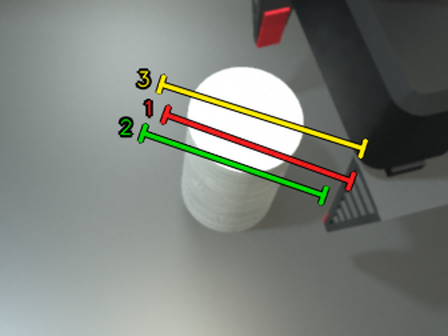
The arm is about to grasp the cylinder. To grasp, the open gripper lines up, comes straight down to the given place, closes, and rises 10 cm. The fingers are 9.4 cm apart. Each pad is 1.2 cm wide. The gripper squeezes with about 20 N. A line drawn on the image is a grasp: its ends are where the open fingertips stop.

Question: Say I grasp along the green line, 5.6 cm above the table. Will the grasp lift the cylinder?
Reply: Yes
